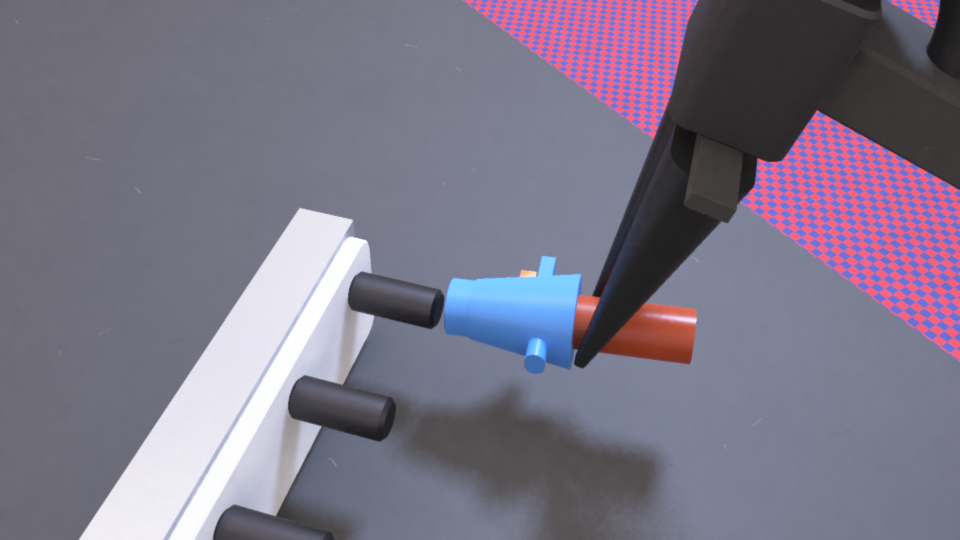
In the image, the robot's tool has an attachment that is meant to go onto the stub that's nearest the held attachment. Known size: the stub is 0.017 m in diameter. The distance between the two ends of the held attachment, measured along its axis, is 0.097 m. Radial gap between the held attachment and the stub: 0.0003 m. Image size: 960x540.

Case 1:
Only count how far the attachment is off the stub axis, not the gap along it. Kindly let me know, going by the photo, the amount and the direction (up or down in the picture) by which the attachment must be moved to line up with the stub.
Down, 2.7 mm
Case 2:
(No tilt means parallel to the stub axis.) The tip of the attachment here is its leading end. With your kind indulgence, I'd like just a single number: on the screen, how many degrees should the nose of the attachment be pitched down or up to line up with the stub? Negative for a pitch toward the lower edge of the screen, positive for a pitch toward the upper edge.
+6°
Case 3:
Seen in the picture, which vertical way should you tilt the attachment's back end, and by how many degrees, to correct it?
Down, 6°
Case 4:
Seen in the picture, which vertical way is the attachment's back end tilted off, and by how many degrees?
Up, 6°
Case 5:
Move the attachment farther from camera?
Yes
